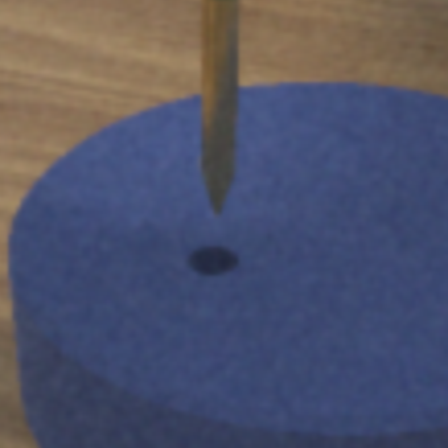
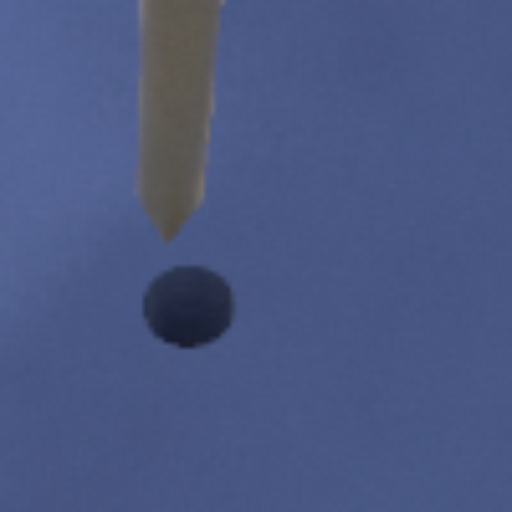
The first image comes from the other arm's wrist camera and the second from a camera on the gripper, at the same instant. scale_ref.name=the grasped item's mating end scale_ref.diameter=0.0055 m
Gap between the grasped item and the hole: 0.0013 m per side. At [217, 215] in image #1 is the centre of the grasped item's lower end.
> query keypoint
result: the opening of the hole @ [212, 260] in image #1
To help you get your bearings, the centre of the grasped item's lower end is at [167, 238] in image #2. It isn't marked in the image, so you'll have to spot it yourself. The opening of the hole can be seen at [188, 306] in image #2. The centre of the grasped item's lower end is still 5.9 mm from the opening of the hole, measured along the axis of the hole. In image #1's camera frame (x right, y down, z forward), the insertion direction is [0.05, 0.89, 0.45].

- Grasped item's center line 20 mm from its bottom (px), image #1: [219, 102]

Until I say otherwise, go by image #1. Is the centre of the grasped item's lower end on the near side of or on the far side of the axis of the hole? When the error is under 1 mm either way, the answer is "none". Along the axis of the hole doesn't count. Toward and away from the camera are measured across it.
Far side

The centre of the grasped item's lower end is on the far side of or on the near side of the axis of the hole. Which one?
Far side
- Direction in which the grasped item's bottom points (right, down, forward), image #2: [-0.02, 0.45, 0.89]
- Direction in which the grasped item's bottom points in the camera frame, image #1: [0.02, 0.87, 0.49]

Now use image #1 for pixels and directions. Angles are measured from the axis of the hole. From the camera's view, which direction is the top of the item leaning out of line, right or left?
Right

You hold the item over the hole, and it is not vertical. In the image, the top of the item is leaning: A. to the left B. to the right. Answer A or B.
B
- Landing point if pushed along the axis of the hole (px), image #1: [218, 247]
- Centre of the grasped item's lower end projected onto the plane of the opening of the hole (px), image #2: [168, 271]
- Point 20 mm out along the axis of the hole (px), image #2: [186, 187]

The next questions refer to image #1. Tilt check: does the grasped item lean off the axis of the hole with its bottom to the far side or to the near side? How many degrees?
2° to the far side
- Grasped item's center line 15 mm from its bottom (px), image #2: [172, 144]

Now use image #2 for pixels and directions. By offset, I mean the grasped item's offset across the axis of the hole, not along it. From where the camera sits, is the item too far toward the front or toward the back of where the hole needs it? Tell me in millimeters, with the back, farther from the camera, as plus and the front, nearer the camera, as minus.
+3.5 mm

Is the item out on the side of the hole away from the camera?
Yes
